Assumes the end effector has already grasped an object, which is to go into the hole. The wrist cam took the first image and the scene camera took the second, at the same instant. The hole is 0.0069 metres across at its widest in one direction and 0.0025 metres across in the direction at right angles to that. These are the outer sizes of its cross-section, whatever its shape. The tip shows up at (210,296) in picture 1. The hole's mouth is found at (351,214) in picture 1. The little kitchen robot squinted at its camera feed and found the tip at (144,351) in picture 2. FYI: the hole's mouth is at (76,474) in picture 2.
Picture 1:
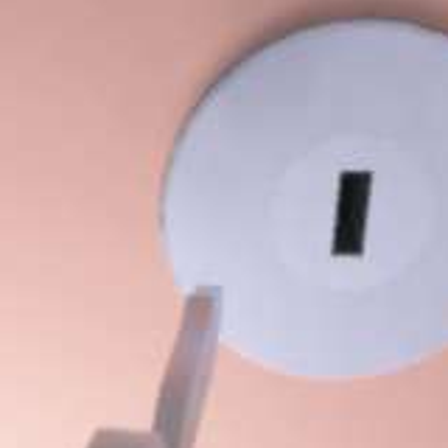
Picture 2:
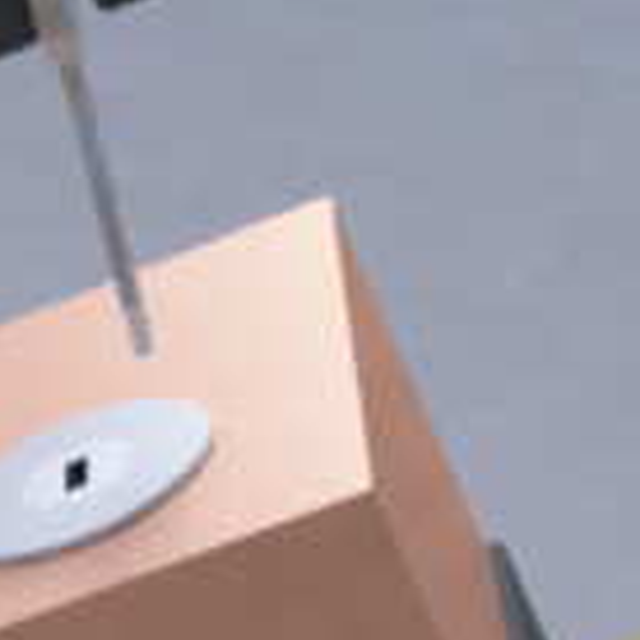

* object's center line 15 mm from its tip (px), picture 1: (182,398)
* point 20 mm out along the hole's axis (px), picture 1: (391,337)
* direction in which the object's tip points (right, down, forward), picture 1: [0.18, -0.56, 0.81]
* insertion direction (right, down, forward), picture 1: [0.01, -0.56, 0.83]
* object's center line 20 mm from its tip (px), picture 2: (97,166)
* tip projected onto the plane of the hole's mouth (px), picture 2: (178,422)
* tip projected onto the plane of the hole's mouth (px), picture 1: (203,248)
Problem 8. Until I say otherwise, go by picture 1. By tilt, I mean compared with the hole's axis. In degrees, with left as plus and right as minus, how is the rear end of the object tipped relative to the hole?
+9.7°
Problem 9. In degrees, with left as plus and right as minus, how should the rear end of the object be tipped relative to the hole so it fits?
-9.7°
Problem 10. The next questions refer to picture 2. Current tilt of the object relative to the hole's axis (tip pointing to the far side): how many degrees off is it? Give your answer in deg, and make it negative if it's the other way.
1.4
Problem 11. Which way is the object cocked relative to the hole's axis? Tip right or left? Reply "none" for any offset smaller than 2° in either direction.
left
